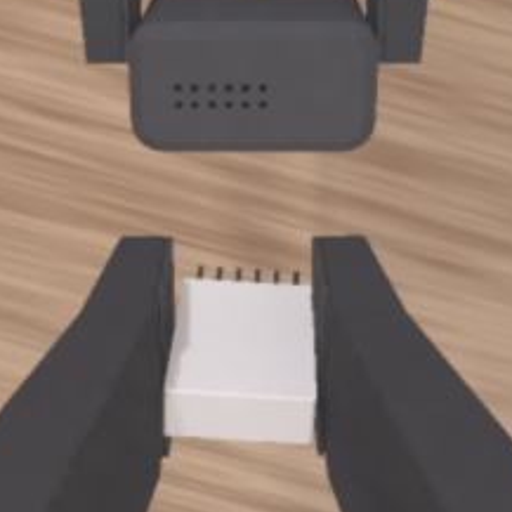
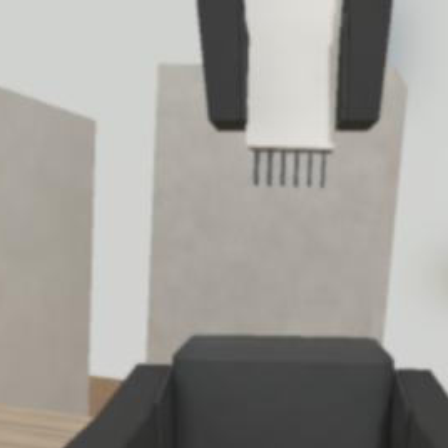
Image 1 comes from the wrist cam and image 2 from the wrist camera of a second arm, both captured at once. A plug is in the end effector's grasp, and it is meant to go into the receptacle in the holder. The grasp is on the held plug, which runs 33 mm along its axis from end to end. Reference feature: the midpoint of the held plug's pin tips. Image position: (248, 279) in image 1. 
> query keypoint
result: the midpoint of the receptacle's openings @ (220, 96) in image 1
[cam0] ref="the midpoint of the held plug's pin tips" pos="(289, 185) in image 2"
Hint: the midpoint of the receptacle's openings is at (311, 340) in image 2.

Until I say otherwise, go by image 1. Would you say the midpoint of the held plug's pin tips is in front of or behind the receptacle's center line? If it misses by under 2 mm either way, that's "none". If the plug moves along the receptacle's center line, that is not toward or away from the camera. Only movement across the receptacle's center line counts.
behind

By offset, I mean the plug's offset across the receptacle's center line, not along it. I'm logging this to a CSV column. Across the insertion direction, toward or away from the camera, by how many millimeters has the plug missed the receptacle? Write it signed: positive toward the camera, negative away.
-17.4

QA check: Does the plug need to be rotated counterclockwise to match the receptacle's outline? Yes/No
Yes

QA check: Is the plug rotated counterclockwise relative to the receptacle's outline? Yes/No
No

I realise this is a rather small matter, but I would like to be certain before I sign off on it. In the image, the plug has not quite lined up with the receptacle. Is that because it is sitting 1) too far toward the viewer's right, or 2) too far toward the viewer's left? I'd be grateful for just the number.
1

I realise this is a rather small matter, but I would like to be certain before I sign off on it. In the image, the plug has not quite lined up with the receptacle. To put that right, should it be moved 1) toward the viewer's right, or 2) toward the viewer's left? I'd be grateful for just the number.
2

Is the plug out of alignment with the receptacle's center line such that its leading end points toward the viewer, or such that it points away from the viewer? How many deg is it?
toward, 3°

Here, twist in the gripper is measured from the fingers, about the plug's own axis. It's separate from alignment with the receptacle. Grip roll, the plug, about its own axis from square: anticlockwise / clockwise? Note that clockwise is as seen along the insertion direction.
clockwise

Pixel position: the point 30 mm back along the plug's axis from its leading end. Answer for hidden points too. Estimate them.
(239, 403)

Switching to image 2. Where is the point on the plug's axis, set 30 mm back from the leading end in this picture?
(295, 18)

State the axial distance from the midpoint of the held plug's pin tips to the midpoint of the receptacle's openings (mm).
27.4 mm

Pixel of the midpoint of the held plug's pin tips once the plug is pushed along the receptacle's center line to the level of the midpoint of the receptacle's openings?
(286, 329)

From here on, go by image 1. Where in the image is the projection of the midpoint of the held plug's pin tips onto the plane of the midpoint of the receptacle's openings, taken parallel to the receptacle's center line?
(249, 207)
